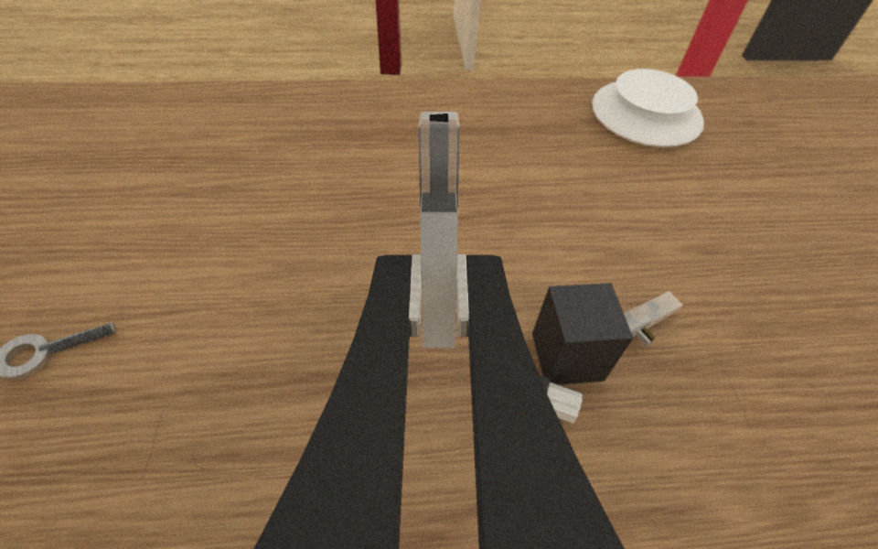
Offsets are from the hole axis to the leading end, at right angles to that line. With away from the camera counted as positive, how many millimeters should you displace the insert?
6 mm

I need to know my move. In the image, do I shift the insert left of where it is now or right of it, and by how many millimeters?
Right of it, 6 mm

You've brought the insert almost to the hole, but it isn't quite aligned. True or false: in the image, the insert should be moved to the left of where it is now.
False

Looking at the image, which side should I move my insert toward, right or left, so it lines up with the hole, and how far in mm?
Right, 6 mm
